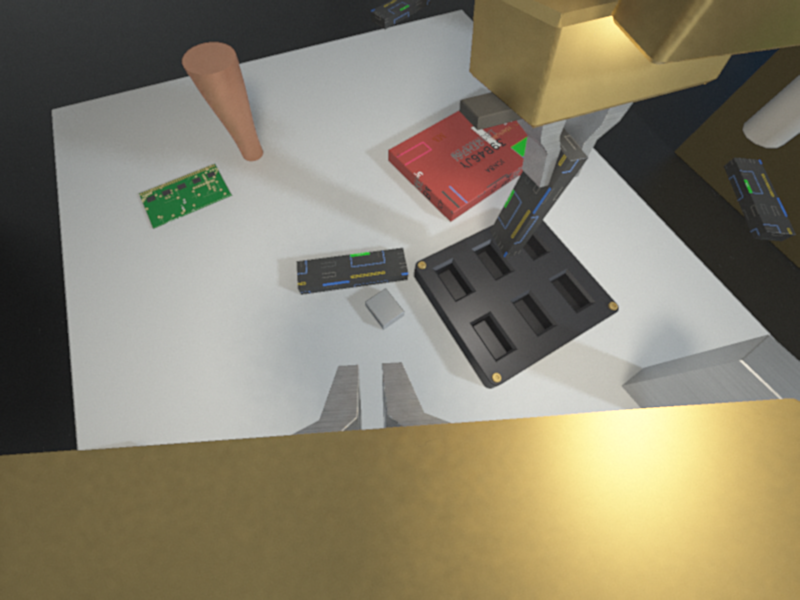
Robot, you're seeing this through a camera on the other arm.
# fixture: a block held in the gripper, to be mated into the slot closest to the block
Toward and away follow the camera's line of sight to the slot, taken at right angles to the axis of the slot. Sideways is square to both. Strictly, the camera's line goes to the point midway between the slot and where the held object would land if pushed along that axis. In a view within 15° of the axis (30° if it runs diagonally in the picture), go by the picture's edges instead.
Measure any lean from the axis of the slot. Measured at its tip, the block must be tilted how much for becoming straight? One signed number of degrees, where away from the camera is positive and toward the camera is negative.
+5°

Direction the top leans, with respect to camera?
Away from the camera.

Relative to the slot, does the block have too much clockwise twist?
Yes.

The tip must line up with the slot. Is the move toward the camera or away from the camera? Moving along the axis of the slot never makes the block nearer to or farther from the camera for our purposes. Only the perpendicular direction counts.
Toward

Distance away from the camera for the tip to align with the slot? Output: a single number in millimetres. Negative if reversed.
-5

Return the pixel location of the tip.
[503, 242]

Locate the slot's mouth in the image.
[493, 259]

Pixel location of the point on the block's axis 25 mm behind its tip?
[517, 221]

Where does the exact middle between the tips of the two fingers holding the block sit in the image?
[549, 172]

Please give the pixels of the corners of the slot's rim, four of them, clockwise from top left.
[474, 249], [490, 242], [511, 269], [496, 278]

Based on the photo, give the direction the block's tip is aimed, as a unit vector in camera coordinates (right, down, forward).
[-0.08, 0.48, 0.87]

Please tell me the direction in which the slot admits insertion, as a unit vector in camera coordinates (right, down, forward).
[-0.03, 0.41, 0.91]

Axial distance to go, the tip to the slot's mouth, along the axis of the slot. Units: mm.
19 mm

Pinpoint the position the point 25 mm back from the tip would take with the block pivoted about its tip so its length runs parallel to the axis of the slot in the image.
[515, 223]

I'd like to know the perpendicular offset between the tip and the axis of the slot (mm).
5 mm
